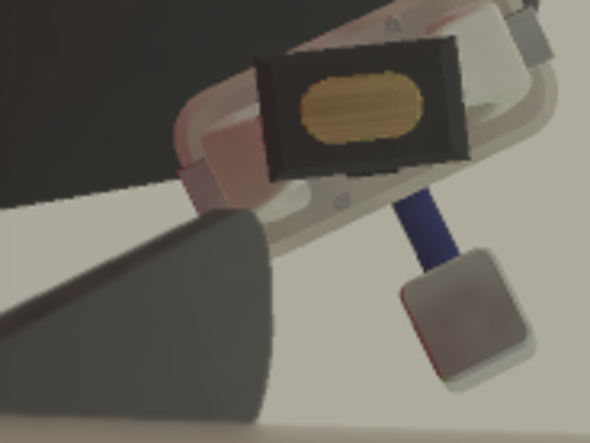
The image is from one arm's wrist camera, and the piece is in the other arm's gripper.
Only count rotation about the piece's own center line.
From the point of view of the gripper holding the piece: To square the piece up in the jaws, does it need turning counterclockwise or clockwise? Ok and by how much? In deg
19 deg clockwise
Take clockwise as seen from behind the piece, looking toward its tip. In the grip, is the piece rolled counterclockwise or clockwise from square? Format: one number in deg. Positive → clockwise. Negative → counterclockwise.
-19
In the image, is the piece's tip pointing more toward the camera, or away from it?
Toward
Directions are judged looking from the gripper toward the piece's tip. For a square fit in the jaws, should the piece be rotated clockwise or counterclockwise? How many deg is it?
19 deg clockwise
